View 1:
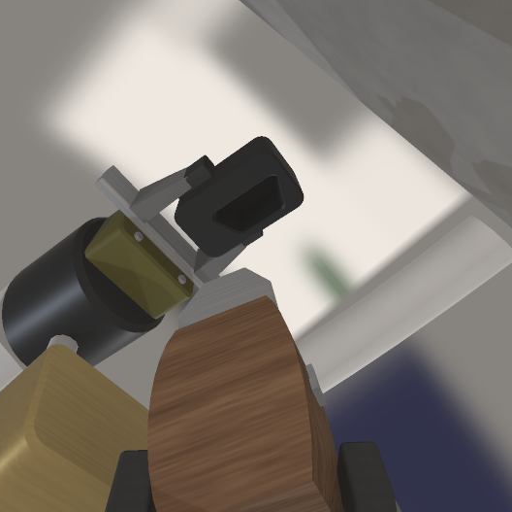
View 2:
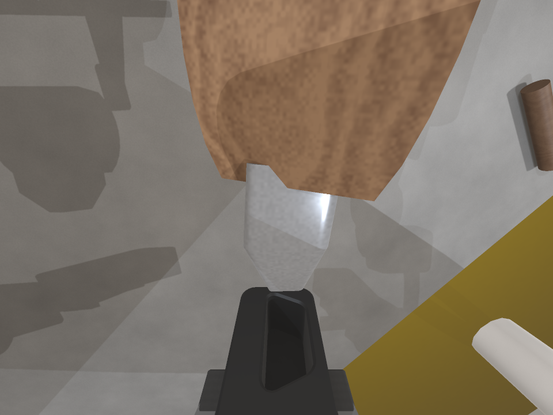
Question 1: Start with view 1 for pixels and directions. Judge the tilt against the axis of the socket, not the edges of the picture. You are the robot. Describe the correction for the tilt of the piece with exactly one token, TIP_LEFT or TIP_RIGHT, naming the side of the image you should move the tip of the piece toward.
TIP_RIGHT
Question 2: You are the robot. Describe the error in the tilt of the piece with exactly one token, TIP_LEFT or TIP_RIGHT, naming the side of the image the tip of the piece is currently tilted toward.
TIP_LEFT
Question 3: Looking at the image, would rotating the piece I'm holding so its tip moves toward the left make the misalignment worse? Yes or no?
Yes
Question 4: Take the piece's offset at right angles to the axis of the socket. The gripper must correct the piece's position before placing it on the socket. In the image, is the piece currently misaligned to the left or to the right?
To the left
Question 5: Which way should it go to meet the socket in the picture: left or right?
Right
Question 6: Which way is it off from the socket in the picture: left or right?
Left
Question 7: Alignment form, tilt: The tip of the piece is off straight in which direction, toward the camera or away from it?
The tip is off straight by 2° toward the camera.
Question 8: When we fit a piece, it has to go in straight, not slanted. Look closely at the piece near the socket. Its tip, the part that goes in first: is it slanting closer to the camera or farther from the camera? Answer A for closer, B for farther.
A
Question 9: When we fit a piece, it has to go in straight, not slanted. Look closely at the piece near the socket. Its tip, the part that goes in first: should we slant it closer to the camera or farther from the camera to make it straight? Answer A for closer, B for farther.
B
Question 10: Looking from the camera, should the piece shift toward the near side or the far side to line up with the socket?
Near side
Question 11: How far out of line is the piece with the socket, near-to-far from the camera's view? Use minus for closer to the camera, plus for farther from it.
+8 mm
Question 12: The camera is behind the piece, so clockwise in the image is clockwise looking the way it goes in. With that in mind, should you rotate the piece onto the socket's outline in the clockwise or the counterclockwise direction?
Rotate it in the counterclockwise direction.
